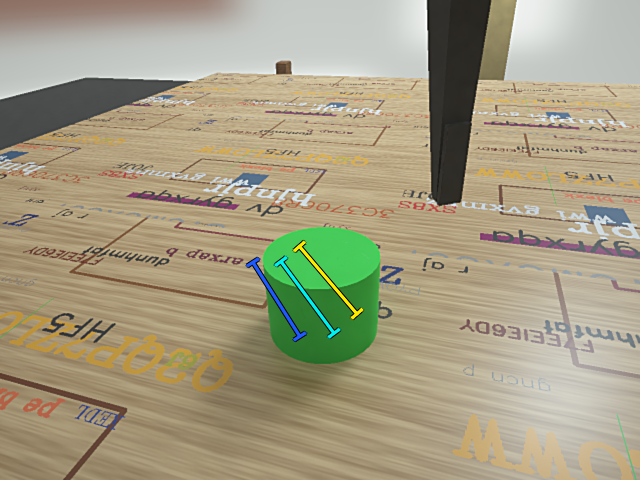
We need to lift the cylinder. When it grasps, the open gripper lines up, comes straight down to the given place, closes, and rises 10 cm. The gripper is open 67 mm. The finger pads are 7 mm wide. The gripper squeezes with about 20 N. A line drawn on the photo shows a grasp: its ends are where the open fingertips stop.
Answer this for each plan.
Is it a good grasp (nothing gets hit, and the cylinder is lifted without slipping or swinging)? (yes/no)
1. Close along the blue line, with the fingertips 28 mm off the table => no
